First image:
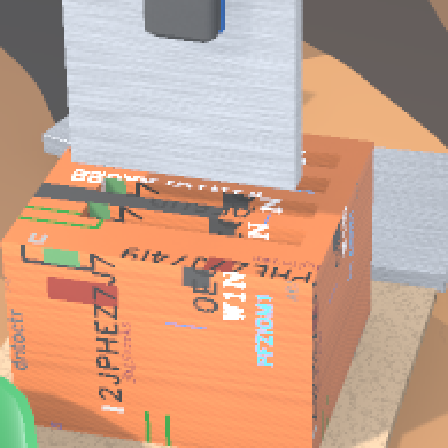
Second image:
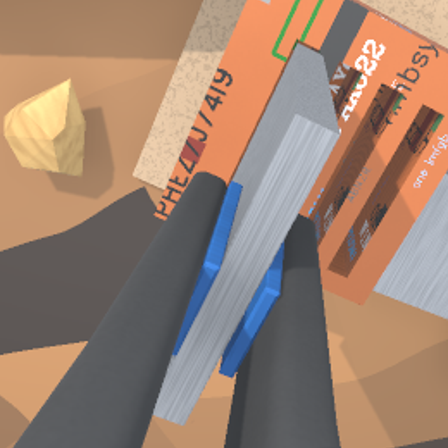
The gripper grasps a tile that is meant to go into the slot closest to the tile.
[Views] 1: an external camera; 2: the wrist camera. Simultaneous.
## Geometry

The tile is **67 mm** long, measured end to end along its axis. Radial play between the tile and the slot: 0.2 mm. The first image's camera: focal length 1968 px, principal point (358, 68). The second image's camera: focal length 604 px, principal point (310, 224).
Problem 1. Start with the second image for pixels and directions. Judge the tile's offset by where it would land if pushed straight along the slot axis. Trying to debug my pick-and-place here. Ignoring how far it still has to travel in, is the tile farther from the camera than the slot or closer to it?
Closer
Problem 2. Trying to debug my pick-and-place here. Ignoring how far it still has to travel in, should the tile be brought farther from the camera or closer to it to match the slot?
Farther
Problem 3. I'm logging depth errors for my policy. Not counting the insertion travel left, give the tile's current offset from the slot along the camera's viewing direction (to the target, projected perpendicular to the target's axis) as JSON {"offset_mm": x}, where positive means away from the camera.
{"offset_mm": -1.2}
